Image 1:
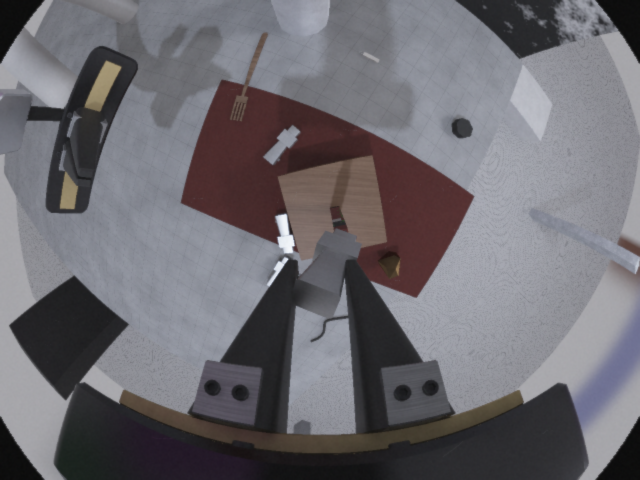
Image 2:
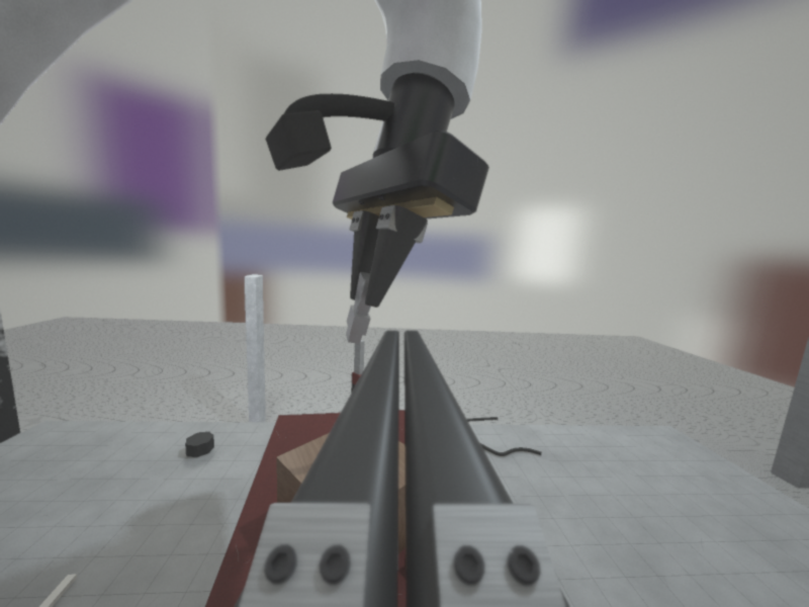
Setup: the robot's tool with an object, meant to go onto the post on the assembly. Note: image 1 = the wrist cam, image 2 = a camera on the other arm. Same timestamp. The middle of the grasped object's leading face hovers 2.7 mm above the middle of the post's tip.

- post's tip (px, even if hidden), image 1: [345, 249]
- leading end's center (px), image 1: [343, 239]
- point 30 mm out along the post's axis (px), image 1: [351, 271]
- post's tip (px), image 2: [359, 340]
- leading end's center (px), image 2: [352, 338]
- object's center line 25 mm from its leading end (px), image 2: [359, 313]
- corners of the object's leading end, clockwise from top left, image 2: [345, 334], [357, 335], [360, 343], [347, 342]
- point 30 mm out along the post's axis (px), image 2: [360, 307]
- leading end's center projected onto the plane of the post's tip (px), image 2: [352, 341]
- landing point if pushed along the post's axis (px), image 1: [343, 238]

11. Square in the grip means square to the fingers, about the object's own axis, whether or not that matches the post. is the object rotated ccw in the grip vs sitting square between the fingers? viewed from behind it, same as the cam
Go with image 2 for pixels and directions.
no

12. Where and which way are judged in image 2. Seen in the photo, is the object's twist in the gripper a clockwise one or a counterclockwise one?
It's a clockwise twist.

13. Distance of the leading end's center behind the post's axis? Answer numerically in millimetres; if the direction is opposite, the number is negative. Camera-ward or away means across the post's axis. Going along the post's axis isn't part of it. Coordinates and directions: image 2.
-5.1

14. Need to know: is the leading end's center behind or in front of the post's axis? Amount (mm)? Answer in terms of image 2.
in front, 5.1 mm

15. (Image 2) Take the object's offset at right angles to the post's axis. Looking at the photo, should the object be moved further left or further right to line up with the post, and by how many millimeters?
Further right, 6.2 mm

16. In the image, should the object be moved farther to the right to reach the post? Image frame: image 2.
Yes

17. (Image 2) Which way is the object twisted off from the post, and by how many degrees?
Clockwise, 28.1°

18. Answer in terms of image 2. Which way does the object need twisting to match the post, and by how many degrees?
Counterclockwise, 28.1°

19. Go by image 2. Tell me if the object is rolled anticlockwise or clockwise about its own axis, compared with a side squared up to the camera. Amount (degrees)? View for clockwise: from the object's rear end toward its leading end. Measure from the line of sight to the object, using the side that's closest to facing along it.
Unclear from this view: somewhere between 6.0° clockwise and 24.0° anticlockwise. A closer look or another angle would help.

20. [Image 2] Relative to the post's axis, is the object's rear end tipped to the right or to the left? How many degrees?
right, 12.5°

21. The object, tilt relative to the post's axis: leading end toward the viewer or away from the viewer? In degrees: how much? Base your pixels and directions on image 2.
away, 12.4°

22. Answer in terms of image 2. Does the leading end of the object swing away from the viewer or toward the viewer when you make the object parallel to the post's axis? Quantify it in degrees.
toward, 12.4°
